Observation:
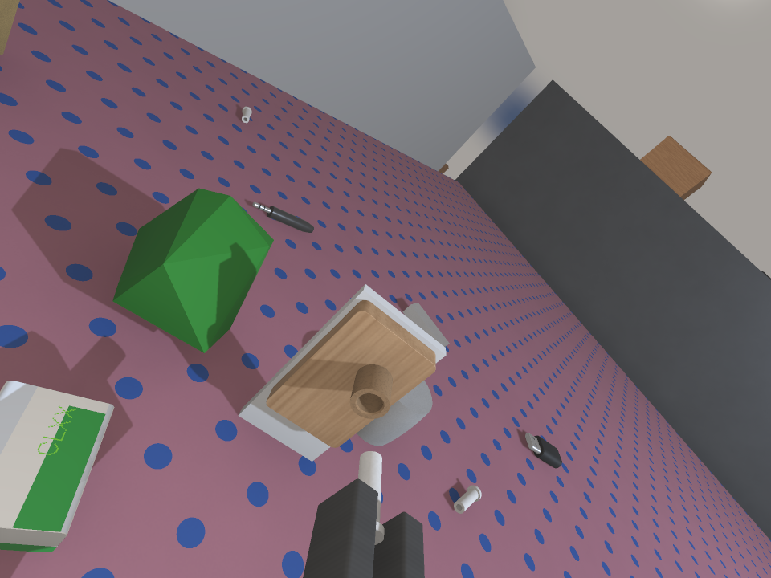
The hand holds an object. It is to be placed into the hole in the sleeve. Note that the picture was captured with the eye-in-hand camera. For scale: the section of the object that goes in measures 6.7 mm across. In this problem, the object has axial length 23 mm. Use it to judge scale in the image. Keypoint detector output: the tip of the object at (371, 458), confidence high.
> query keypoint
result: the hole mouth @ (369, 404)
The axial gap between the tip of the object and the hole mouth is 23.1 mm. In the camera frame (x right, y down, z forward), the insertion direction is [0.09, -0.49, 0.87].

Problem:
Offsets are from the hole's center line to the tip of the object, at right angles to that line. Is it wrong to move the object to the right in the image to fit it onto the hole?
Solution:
Yes

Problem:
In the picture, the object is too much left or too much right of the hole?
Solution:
Too much right

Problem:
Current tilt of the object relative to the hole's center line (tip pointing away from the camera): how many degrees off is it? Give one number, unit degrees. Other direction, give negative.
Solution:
-2.9

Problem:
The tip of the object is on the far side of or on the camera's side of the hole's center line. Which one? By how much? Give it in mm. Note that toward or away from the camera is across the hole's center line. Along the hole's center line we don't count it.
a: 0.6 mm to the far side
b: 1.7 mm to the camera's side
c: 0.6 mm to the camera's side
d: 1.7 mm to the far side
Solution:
b

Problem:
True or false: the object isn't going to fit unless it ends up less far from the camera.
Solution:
False

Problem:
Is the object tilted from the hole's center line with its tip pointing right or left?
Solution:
left

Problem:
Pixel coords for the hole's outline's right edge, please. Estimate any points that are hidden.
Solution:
(382, 406)

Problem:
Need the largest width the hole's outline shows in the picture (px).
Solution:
26

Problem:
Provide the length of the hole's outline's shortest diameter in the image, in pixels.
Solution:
19

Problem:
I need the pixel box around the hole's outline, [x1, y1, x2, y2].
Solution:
[356, 394, 382, 413]

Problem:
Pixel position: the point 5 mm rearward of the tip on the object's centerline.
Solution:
(370, 473)

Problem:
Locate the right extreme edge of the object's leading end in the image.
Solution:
(382, 459)

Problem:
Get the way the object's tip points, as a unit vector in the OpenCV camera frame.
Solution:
[0.02, -0.54, 0.84]

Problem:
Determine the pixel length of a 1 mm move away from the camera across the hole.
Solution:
2.1

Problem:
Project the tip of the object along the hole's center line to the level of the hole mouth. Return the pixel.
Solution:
(379, 402)

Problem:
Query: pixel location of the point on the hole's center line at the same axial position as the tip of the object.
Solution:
(360, 460)
